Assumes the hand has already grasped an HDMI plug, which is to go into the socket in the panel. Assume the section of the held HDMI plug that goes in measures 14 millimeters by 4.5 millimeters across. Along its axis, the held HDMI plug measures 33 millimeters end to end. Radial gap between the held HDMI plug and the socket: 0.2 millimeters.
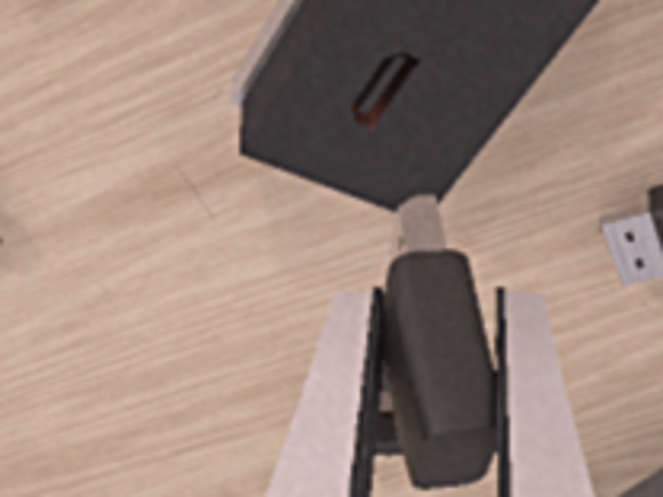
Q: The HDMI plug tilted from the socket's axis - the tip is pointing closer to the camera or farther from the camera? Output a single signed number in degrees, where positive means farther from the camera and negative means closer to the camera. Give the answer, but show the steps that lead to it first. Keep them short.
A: If it were straight, the HDMI plug would be seen about 44° from end-on
It's seen about 55° from end-on
Its back end leans 55 - 44 = 11° farther from the camera, so its tip points closer to the camera
Final answer: -11

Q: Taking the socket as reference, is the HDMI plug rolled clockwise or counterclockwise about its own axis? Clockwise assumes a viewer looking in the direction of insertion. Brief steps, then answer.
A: Across its tip, its midline runs from x=393, y=229 to x=427, y=227
Matched to the socket, that would run from x=395, y=225 to x=424, y=232
So it's rolled about 24° counterclockwise
Final answer: counterclockwise

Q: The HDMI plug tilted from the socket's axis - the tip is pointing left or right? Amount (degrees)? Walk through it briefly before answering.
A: Tip at x=410, y=228
30 mm back along its center line: x=452, y=438
If it were straight, that would be at x=433, y=415
The difference has a component of 16.2 px right
At about 8.91 px/mm, that's 16.2 / 8.91 = 1.8 mm
Its back end leans asin(1.8 / 30) = 3° that way, so its tip points left
Final answer: 3° left

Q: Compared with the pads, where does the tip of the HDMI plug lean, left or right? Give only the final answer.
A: left

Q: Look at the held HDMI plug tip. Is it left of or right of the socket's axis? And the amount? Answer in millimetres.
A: 1.7 mm right
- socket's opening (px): x=381, y=88
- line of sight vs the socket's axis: 37°
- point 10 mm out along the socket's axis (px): x=386, y=131
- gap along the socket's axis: 29.8 mm
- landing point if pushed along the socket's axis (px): x=393, y=89
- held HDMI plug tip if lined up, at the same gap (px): x=397, y=228
